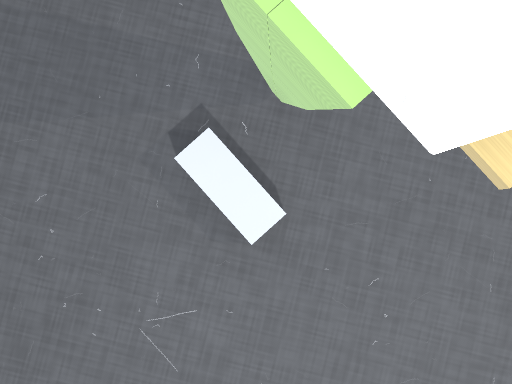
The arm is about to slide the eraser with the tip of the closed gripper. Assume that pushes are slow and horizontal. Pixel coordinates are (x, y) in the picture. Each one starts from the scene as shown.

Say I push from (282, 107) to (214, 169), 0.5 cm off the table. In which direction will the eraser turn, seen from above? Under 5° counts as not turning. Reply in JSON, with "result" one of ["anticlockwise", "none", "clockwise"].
{"result": "anticlockwise"}

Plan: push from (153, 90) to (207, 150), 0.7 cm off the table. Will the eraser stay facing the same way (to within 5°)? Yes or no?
Yes

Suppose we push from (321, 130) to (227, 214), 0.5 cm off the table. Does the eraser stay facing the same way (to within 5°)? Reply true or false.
false

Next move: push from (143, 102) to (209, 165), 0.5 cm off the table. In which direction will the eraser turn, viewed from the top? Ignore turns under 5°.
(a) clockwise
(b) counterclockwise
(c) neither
c

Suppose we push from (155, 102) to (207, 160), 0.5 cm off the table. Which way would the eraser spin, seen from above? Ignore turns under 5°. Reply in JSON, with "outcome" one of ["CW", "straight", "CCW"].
{"outcome": "straight"}

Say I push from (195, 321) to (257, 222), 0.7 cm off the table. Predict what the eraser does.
It slides, and turns counterclockwise by about 30° (seen from above).

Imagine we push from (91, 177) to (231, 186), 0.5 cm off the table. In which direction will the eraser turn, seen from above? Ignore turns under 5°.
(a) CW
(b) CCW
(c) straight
a

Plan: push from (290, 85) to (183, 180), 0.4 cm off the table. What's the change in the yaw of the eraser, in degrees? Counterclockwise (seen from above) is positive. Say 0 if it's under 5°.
54

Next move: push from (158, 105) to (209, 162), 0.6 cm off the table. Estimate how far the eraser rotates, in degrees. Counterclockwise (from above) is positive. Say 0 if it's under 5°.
0

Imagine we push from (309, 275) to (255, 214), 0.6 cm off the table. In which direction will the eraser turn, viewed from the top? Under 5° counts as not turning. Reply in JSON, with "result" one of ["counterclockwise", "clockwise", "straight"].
{"result": "straight"}
